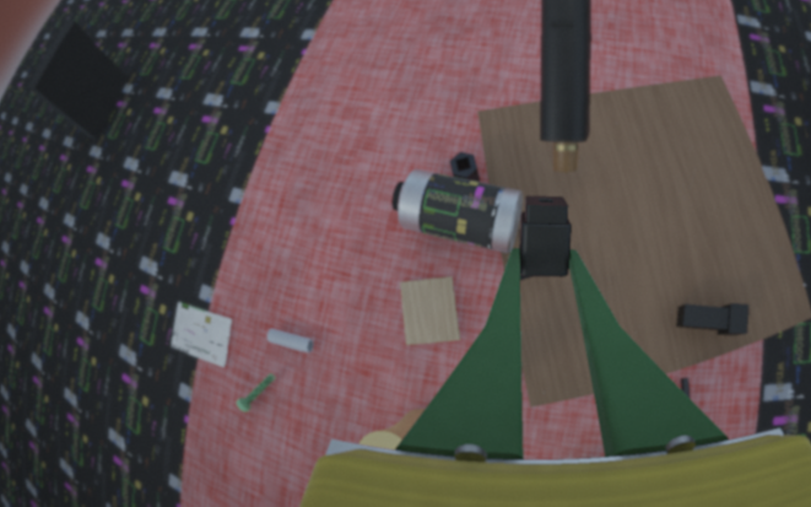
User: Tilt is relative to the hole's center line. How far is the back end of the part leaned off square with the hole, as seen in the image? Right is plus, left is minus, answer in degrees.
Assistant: -2°
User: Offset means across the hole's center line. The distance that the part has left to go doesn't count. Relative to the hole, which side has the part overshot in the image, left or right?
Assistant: Right
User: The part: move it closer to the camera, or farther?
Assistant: Farther
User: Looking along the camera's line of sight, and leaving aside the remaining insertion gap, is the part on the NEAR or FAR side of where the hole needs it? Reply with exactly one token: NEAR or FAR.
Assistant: NEAR
